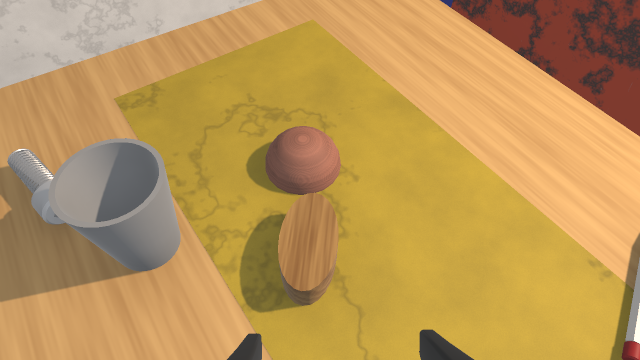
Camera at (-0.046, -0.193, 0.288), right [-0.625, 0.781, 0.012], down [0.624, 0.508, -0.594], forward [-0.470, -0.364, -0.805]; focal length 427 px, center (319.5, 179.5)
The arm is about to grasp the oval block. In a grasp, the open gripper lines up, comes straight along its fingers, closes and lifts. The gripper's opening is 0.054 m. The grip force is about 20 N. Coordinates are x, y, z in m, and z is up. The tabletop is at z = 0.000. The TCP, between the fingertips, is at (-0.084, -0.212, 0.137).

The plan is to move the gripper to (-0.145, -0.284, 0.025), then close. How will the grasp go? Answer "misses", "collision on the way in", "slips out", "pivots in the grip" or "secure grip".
secure grip

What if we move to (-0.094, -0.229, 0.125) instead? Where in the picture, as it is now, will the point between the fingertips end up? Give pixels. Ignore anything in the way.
(320, 303)

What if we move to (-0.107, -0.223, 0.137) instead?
(355, 275)
